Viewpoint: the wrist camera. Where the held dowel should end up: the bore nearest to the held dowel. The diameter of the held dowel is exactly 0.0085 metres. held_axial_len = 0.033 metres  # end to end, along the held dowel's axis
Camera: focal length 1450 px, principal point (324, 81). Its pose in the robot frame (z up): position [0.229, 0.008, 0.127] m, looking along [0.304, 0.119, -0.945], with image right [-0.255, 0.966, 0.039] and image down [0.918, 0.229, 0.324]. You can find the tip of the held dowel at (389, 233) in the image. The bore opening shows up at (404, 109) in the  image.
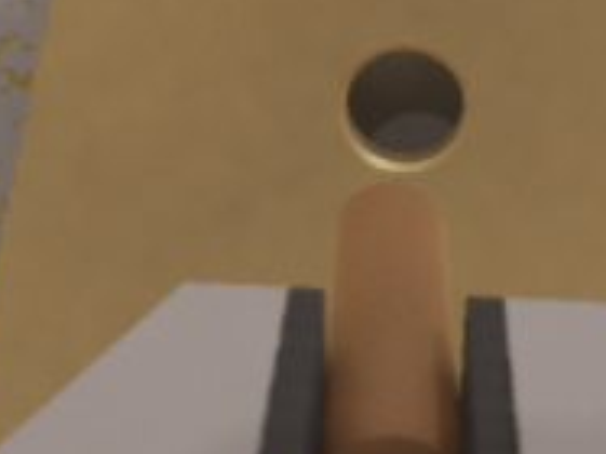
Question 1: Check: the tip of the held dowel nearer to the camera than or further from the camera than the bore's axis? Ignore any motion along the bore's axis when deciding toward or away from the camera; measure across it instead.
Further

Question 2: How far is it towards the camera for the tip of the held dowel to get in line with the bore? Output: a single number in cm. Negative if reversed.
+0.24

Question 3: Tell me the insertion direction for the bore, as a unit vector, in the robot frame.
[0.00, 0.10, -1.00]

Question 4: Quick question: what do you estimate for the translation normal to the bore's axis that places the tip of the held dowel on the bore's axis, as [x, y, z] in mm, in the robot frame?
[-2.6, 0.5, 0.0]

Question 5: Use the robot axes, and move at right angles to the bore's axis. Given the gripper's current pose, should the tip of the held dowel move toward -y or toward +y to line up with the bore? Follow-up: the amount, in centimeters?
+y, 0.05 cm

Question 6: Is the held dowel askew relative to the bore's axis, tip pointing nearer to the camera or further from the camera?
Nearer
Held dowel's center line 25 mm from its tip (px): (390, 421)
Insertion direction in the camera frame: [0.05, -0.30, 0.95]
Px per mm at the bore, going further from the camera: 10.5
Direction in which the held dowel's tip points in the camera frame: [0.04, -0.36, 0.93]
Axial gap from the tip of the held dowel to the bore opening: 2.23 cm
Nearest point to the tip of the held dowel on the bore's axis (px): (404, 204)
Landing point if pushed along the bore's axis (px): (391, 135)
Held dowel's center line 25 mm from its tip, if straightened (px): (385, 400)
